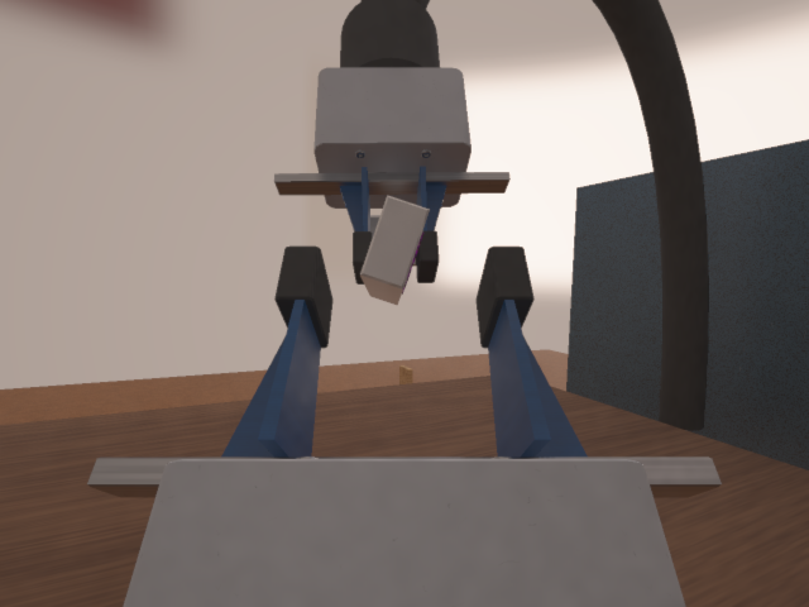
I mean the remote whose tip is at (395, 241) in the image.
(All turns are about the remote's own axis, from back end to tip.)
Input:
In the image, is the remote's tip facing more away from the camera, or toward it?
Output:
toward

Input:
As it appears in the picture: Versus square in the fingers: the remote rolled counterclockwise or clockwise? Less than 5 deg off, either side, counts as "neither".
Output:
clockwise

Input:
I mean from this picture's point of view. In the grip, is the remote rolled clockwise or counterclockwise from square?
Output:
clockwise
